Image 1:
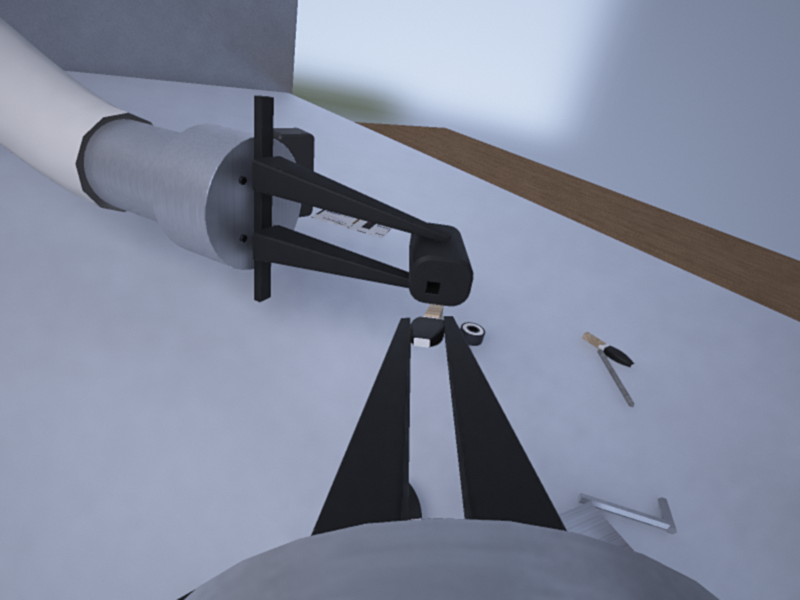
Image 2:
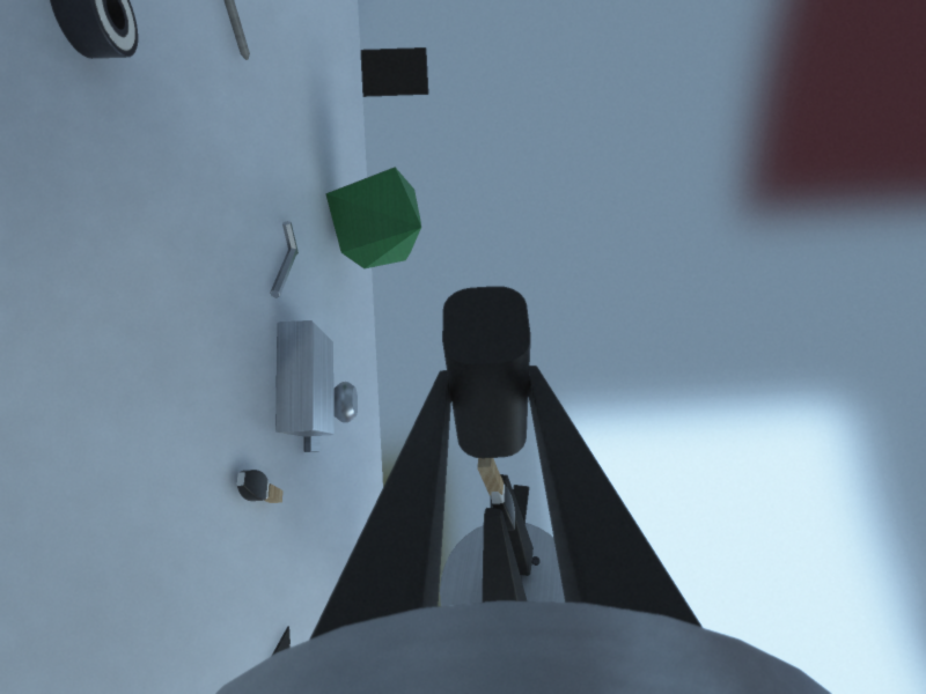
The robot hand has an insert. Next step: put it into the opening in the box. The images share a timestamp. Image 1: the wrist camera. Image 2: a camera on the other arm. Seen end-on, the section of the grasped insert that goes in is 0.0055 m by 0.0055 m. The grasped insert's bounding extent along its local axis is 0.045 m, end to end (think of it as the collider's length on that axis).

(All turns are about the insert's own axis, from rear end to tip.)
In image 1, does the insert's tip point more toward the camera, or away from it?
Away
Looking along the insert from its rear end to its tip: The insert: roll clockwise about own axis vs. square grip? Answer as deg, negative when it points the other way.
+8
